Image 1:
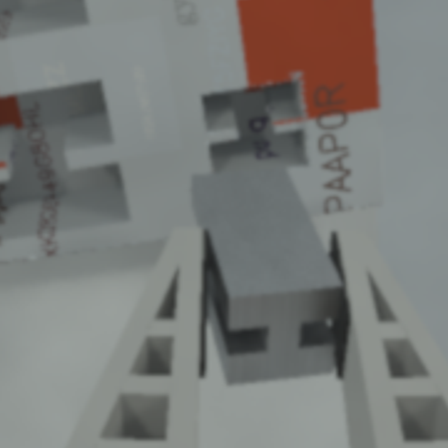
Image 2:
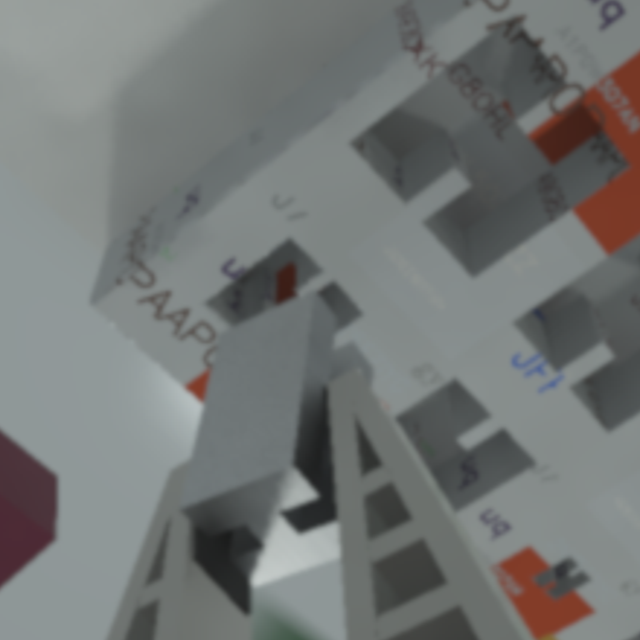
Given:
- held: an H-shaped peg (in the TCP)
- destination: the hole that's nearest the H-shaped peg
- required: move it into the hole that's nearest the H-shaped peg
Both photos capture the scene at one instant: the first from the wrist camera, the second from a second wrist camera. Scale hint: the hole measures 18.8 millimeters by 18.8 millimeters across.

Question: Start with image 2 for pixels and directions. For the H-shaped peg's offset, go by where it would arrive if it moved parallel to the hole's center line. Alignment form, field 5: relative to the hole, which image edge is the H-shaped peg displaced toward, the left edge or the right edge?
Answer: Right edge
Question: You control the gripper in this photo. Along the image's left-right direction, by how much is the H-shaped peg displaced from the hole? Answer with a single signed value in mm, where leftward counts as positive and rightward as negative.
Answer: -2.1 mm
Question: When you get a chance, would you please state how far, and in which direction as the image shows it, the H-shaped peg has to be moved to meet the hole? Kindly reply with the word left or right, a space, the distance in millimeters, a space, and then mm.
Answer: left 2.1 mm
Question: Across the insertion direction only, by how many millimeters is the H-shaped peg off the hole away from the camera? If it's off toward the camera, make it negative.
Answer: -6.6 mm
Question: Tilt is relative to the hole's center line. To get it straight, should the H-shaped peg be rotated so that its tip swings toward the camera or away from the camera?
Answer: Away from the camera
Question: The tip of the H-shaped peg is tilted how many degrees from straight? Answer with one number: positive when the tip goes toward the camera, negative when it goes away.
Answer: +4°
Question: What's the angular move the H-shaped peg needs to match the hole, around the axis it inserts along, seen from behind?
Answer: 9 degrees counterclockwise
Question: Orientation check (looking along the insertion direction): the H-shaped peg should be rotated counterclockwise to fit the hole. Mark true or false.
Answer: True
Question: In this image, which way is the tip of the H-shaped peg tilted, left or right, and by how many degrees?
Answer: Right, 4 degrees
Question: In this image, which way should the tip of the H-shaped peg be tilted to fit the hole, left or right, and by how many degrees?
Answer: Left, 4 degrees
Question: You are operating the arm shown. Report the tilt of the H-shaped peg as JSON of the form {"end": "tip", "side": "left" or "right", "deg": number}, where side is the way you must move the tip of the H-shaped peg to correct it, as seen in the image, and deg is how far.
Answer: {"end": "tip", "side": "left", "deg": 4}
